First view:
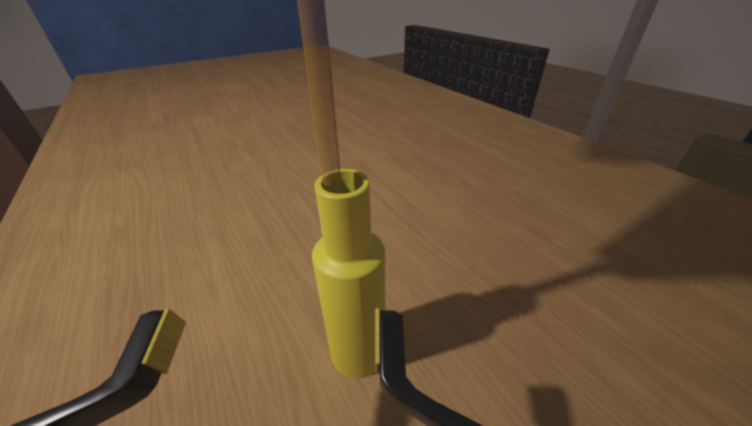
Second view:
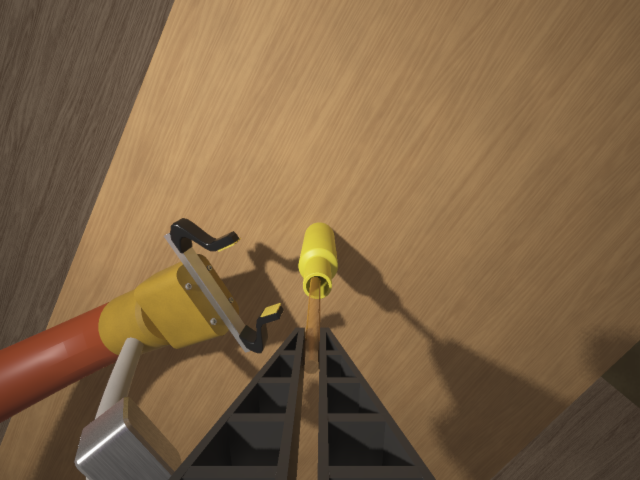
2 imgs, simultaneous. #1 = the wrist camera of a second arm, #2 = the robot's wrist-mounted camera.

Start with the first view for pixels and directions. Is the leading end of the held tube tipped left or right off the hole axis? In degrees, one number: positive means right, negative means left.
0

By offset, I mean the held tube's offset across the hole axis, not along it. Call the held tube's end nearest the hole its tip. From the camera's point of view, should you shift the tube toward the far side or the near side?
The near side

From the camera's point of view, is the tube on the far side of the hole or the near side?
The far side

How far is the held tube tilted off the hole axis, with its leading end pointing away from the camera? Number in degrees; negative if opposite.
0
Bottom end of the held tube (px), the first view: [331, 181]
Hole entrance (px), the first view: [342, 182]
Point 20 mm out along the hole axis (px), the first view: [337, 129]
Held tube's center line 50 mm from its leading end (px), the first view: [313, 21]
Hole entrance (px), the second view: [317, 286]
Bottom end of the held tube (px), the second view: [315, 281]
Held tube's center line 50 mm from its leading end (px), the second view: [313, 324]
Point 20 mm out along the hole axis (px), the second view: [316, 301]
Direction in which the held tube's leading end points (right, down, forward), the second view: [0.00, -0.29, 0.96]
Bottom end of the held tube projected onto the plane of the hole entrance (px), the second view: [315, 281]
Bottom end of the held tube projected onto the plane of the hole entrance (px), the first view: [331, 181]
